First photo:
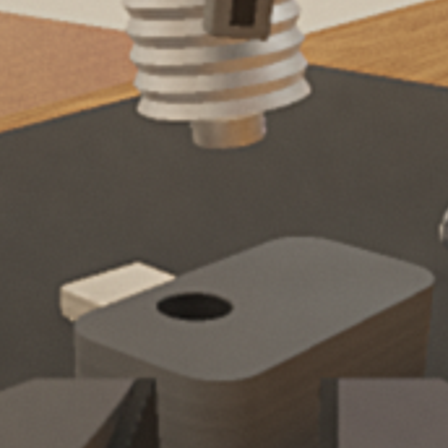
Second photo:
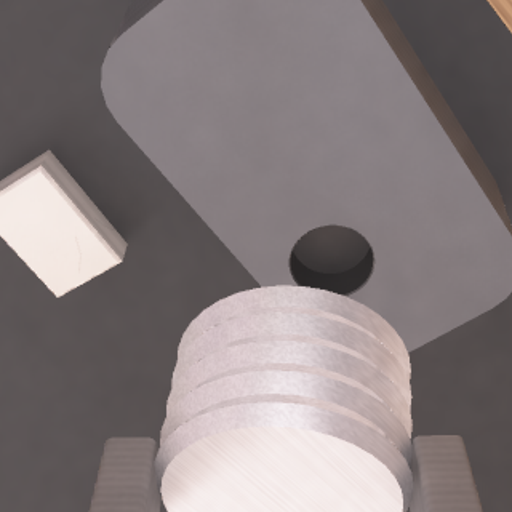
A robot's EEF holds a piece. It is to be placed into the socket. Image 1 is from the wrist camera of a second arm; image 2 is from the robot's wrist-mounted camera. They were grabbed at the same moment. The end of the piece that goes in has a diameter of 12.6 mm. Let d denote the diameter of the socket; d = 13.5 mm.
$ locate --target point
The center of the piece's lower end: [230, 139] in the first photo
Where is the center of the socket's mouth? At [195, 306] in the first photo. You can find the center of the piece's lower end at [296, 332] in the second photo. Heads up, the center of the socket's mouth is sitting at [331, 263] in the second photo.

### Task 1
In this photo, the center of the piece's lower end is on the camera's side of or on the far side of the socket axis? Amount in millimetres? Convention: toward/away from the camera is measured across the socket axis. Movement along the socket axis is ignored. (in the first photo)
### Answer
far side, 7.1 mm
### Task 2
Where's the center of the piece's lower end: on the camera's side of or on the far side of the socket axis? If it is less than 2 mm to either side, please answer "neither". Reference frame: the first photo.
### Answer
far side
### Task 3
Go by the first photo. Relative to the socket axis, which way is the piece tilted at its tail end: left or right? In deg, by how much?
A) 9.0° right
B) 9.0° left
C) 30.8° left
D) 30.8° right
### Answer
B
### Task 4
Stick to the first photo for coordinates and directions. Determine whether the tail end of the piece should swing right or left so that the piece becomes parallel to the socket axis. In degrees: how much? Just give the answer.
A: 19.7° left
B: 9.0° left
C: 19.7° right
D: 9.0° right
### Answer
D
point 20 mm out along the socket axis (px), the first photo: [196, 199]
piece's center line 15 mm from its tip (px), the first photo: [218, 53]
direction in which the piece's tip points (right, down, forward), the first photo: [0.10, 0.91, 0.40]
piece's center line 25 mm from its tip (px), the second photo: [282, 485]
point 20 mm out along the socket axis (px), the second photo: [334, 336]
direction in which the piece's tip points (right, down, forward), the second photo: [0.08, -0.76, 0.65]
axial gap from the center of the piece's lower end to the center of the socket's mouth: 29.0 mm
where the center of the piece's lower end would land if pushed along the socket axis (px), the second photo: [298, 223]
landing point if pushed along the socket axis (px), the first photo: [226, 292]
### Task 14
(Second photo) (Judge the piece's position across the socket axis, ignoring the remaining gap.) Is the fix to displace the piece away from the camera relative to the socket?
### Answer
Yes
